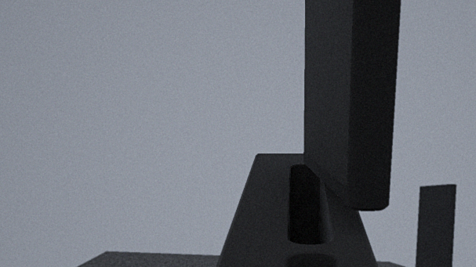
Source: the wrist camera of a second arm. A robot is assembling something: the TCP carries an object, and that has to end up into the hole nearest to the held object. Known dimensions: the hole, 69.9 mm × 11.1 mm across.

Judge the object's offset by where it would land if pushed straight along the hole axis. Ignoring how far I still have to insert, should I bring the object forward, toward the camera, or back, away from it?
I should bring it forward.
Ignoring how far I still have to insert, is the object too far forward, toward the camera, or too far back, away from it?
It's too far back.
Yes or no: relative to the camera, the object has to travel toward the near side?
Yes
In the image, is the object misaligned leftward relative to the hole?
No
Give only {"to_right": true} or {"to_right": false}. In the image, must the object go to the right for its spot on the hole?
{"to_right": false}
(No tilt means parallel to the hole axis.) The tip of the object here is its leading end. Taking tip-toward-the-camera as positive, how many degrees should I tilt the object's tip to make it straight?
-6 degrees
